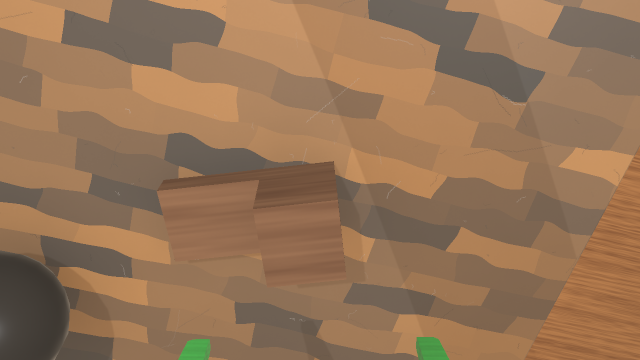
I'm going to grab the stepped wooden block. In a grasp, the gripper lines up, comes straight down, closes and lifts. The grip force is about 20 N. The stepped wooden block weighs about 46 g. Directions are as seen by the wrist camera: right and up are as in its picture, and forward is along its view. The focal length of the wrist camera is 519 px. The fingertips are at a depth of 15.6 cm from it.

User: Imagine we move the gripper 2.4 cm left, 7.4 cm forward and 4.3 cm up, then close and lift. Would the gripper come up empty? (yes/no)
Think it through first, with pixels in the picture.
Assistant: Open fingertips: [190, 193] and [330, 192]
Their height above the table: 2.0 cm
Way in: a finger hits the stepped wooden block at [332, 211].
Answer: yes

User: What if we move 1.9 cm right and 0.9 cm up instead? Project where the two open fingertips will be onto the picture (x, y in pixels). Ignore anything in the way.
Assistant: [272, 313] and [478, 311]

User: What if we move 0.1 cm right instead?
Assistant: [214, 343] and [420, 341]
